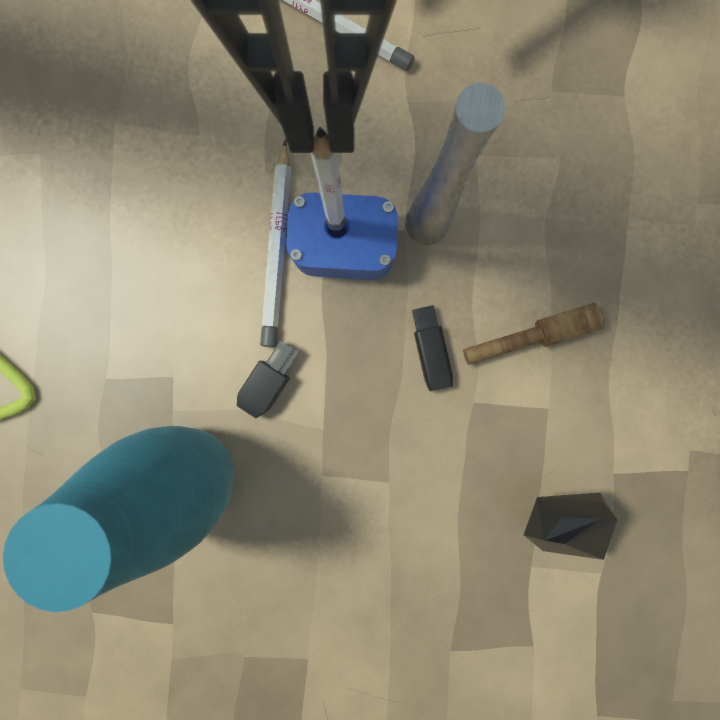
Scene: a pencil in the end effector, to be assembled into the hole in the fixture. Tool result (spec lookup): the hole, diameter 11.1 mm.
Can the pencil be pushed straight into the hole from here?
Yes. It's lined up and straight, so slide it straight in.
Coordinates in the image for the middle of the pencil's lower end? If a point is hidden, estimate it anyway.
[336, 222]
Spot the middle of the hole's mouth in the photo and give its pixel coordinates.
[337, 226]
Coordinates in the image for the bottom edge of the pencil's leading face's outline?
[336, 229]
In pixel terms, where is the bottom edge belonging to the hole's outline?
[337, 237]
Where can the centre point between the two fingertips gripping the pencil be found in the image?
[322, 139]
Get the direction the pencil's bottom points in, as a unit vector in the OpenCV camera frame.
[0.00, 0.00, 1.00]
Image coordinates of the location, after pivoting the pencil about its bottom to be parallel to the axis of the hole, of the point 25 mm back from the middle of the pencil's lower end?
[333, 208]
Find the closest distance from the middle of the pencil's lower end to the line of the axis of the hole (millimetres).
0
